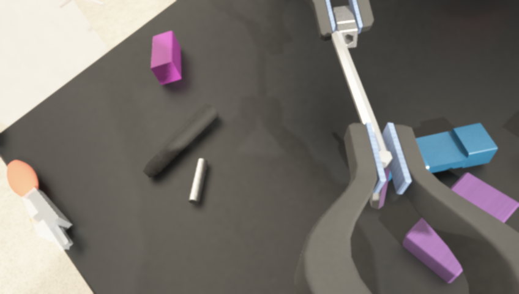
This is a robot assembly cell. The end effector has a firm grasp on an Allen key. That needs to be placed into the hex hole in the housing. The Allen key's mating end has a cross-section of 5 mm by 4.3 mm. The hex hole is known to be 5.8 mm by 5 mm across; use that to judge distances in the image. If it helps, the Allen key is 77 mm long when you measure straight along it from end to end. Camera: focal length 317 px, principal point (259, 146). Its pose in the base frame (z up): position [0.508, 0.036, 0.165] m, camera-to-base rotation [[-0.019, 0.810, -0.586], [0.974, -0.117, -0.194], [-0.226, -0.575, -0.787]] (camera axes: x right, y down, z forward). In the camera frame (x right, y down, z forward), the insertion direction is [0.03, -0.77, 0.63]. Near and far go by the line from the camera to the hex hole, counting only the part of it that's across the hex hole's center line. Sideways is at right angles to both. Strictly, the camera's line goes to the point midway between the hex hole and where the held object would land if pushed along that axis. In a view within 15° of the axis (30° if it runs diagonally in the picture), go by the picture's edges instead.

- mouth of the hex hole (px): (347, 39)
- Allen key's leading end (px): (336, 35)
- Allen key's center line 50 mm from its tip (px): (363, 107)
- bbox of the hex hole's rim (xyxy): [342, 34, 353, 44]
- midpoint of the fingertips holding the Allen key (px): (375, 129)
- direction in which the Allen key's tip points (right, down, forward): [-0.04, -0.75, 0.66]
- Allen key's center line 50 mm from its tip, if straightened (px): (352, 110)
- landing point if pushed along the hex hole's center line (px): (335, 34)
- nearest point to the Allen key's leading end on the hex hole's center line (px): (348, 41)

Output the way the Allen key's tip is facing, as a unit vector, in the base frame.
[-0.99, -0.07, -0.07]

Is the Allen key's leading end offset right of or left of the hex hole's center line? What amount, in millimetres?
left, 4.6 mm

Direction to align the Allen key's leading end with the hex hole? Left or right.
right

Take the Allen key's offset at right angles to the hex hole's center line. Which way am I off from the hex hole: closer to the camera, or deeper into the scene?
Closer to the camera.

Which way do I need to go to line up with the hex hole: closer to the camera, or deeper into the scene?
Deeper into the scene.

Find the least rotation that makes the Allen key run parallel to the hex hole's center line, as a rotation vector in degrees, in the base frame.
[0, 1, -4]

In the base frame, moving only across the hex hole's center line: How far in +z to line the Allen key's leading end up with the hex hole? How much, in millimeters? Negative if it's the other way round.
-4.1

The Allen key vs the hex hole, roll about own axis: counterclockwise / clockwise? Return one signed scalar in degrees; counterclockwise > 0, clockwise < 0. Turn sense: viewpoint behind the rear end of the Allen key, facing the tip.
2
